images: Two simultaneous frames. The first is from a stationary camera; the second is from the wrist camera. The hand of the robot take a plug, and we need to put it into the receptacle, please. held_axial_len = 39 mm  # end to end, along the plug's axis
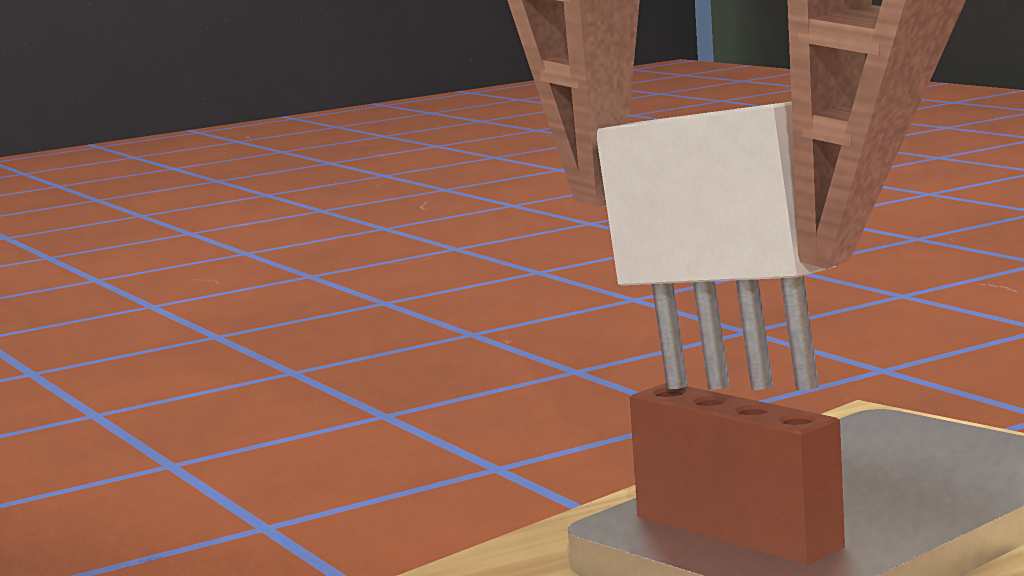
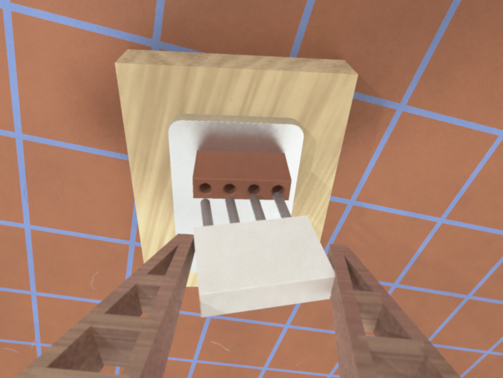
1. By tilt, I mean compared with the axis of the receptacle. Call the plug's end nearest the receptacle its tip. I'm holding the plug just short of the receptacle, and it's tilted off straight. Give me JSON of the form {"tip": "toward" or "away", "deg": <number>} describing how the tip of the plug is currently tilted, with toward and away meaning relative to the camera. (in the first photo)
{"tip": "toward", "deg": 7}
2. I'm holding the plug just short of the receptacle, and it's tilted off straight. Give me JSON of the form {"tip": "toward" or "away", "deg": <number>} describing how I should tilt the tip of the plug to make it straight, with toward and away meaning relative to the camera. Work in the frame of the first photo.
{"tip": "away", "deg": 7}
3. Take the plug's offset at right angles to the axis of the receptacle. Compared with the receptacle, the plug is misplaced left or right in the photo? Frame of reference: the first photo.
Right
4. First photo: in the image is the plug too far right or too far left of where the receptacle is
too far right
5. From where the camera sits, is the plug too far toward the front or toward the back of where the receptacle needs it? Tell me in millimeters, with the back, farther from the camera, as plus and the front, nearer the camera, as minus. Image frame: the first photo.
+1.6 mm
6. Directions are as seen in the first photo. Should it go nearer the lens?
Yes
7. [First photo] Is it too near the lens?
No
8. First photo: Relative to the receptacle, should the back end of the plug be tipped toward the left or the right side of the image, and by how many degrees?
Toward the right side, 5 degrees
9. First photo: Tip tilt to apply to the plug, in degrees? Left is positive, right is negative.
+5°
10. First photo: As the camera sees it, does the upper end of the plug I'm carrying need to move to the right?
Yes
